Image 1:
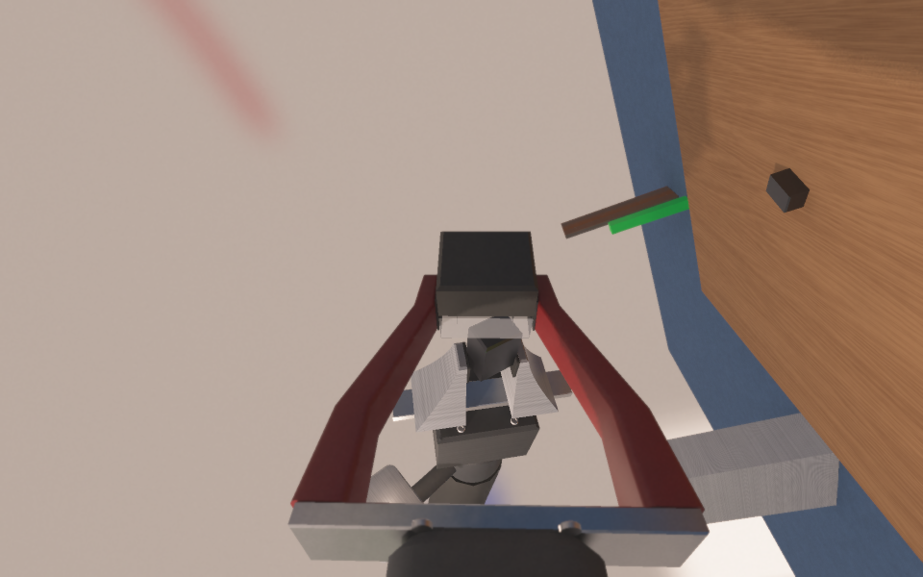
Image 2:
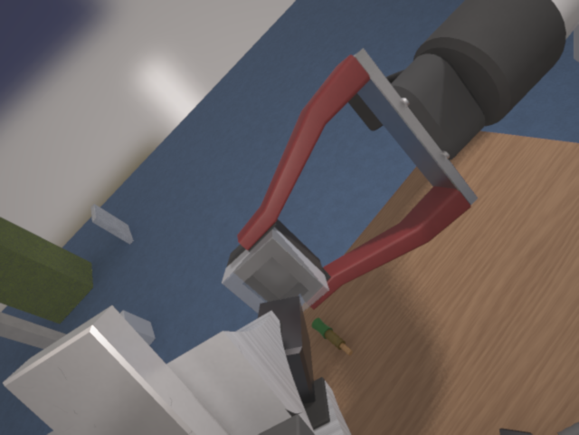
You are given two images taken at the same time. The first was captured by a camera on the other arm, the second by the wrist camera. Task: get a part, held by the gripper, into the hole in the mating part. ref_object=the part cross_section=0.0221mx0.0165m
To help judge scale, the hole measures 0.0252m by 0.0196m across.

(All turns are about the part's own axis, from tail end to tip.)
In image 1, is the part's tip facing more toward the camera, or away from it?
toward

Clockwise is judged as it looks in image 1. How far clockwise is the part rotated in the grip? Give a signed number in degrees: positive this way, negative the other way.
-20.8

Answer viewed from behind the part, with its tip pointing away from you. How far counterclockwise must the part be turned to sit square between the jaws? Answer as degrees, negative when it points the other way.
20.8
